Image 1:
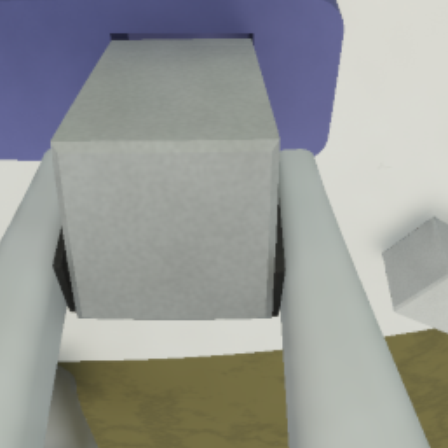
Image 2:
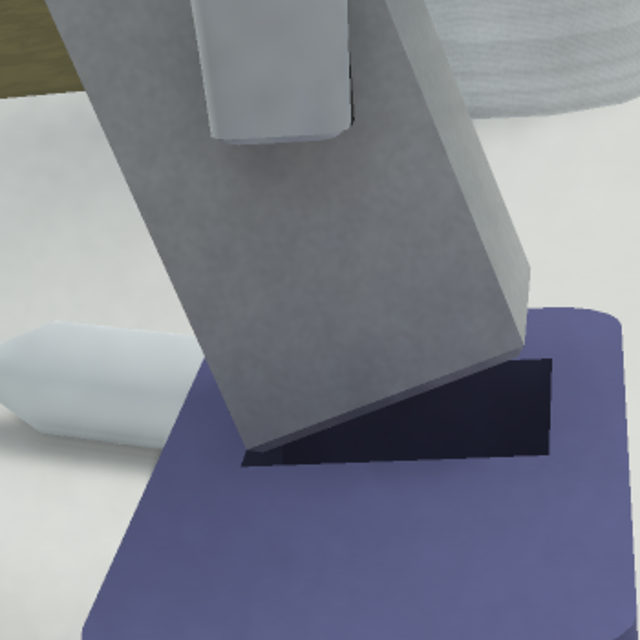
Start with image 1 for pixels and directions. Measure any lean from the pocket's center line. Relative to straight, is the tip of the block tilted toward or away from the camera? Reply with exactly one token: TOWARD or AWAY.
AWAY

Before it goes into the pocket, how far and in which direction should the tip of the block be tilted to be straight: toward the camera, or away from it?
19° toward the camera
